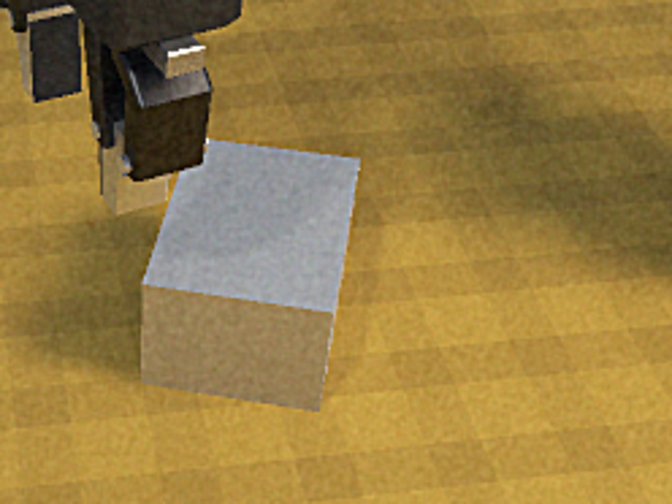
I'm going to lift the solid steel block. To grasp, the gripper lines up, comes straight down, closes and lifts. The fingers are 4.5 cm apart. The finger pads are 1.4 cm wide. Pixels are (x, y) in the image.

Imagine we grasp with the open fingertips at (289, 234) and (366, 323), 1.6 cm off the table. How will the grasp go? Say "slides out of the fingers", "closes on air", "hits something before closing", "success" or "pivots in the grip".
hits something before closing
